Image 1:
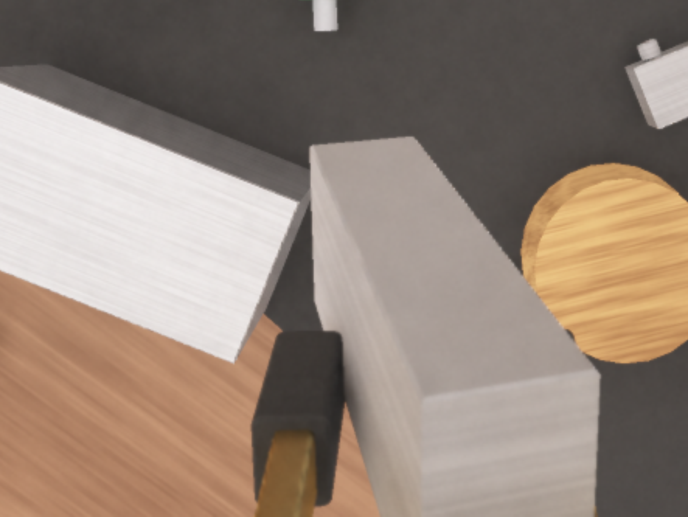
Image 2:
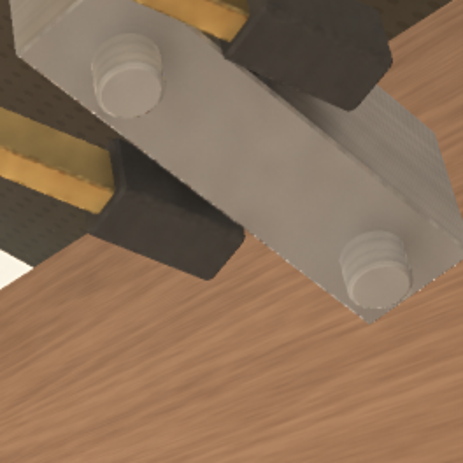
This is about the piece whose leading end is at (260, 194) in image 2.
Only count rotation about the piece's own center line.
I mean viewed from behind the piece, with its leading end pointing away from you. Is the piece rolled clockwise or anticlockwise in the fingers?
anticlockwise
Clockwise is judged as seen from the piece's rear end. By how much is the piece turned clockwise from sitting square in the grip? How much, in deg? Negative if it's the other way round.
-15
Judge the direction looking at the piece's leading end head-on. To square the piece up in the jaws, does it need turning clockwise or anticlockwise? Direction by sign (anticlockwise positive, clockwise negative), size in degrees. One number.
15
